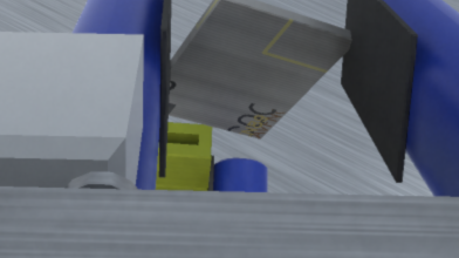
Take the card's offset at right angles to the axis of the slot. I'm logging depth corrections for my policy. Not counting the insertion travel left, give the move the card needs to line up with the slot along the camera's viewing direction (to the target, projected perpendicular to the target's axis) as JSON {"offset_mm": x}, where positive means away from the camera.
{"offset_mm": 10.3}

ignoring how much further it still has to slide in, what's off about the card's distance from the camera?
it's too close

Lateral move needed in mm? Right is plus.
-11.8 mm

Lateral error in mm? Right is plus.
11.8 mm

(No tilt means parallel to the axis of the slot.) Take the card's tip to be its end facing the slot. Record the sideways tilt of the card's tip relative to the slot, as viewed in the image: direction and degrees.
Left, 23°

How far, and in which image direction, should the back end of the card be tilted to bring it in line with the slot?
23° to the left

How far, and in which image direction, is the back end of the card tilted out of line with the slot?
23° to the right

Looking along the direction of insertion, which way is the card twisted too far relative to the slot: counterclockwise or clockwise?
counterclockwise

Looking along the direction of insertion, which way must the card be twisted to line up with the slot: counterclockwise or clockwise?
clockwise
